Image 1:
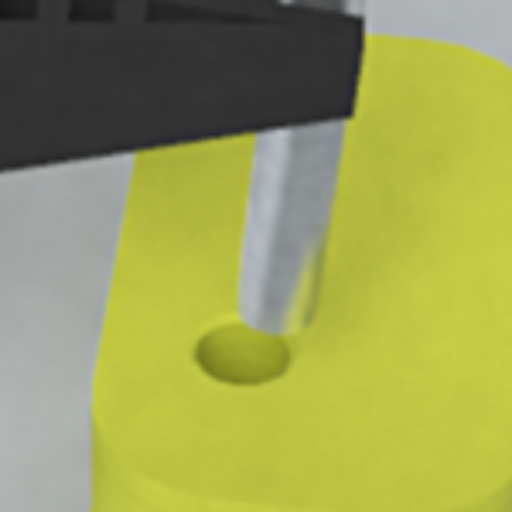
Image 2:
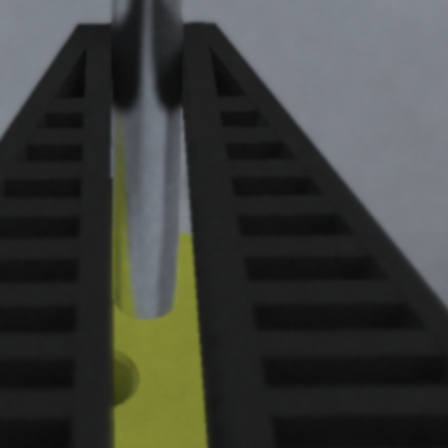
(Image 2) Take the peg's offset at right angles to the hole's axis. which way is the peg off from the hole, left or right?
right
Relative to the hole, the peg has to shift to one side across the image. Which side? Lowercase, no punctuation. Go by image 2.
left
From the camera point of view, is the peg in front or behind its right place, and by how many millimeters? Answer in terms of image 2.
Behind, 2.3 mm
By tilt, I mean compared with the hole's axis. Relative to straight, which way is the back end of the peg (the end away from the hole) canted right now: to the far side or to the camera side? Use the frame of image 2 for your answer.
Far side
